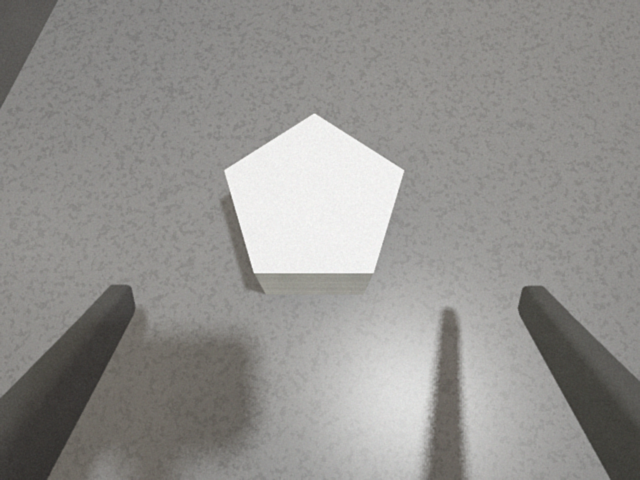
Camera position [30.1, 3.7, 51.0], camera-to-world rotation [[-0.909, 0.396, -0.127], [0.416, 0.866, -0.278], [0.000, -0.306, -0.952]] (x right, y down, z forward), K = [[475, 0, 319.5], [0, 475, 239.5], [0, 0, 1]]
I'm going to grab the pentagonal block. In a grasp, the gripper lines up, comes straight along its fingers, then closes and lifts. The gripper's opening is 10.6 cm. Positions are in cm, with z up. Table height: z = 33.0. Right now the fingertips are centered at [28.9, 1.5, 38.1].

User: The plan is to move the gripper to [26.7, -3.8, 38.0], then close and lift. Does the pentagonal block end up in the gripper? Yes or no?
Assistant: No

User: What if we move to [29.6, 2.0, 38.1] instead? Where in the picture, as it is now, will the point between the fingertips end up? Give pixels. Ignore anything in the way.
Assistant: [310, 324]

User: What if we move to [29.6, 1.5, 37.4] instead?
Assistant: [302, 313]
